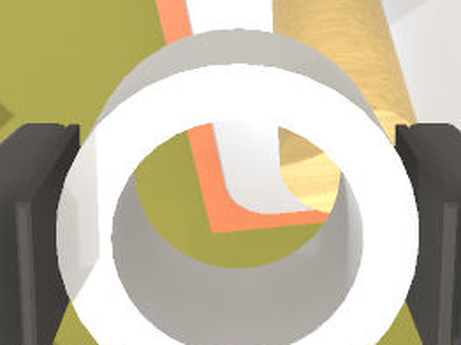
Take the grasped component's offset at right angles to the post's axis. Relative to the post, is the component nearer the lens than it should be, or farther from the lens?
Nearer

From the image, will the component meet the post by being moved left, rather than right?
No

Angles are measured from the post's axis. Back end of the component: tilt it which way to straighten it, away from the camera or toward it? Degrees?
Away from the camera, 21°

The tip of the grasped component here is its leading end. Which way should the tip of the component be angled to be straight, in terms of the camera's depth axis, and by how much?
Toward the camera, 21°

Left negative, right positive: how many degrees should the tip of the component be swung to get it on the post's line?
3°

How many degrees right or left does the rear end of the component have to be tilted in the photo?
3° left.
